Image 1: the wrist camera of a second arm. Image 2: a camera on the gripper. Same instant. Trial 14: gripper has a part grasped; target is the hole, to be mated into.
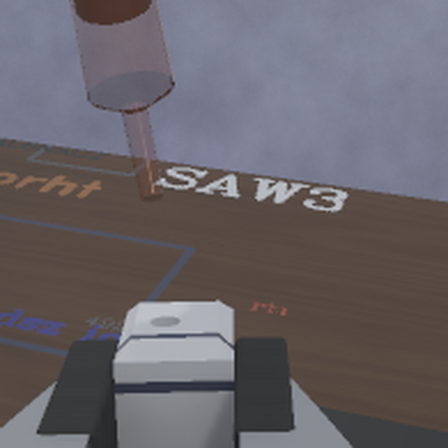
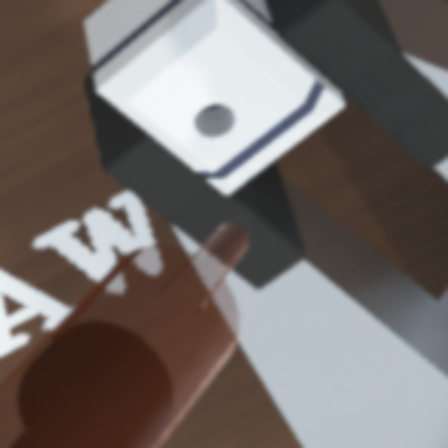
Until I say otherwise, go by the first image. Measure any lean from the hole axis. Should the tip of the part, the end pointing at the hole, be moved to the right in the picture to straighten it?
No
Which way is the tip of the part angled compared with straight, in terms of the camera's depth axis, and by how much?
Toward the camera, 31°
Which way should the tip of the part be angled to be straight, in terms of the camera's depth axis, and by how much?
Away from the camera, 31°
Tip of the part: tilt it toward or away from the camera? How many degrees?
Away, 31°
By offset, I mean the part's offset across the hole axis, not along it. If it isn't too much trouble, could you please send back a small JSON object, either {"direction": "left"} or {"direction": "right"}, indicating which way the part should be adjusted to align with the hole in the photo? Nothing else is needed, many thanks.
{"direction": "right"}
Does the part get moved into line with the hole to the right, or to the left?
right
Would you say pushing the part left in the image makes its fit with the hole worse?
Yes
